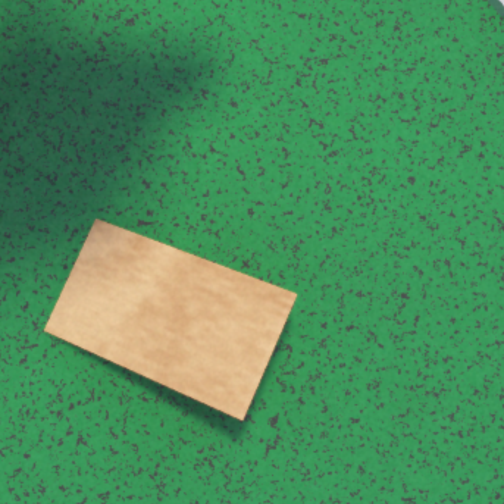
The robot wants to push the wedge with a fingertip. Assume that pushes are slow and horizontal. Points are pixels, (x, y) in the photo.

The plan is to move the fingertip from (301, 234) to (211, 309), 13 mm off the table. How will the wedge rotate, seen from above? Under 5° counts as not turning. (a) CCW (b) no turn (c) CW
b
